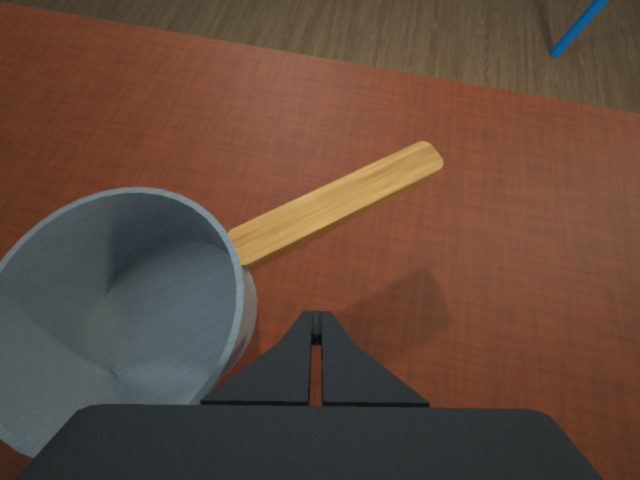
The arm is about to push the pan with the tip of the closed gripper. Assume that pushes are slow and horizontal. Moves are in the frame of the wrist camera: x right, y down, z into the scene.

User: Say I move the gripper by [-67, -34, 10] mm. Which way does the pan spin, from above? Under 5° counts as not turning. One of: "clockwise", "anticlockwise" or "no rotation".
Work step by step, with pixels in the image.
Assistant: The push goes from [316, 315] to [196, 250].
In the image, it goes mostly left.
The center of mass is at [171, 302]. Projected to the push's height, it's at [143, 298].
The push's line passes above the center of mass.
Pushing left, above the center of mass, turns it counterclockwise.
Answer: anticlockwise

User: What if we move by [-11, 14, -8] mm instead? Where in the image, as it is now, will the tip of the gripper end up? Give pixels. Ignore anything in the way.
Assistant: [293, 350]

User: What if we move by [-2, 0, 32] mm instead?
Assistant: [314, 301]

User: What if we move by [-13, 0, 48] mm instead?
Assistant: [299, 296]

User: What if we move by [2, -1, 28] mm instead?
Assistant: [320, 301]

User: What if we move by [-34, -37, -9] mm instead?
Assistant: [246, 243]

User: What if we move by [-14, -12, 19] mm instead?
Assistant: [292, 286]

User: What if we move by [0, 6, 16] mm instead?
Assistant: [317, 318]

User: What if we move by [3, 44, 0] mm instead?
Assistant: [323, 401]
